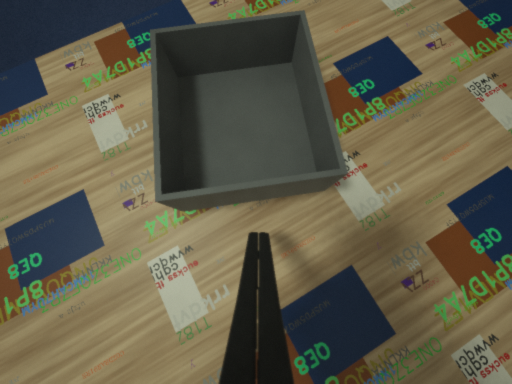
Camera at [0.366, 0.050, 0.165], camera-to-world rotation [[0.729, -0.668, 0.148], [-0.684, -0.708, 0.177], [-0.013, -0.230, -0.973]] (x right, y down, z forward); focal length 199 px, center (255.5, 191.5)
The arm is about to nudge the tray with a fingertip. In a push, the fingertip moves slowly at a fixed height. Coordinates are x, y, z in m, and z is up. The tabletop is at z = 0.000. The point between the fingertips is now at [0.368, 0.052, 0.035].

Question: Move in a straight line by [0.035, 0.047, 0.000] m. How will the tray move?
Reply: It slides along with almost no turn.

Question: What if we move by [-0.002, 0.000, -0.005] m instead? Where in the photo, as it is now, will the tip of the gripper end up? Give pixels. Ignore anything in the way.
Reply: [257, 237]

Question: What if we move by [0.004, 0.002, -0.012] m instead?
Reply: [260, 230]
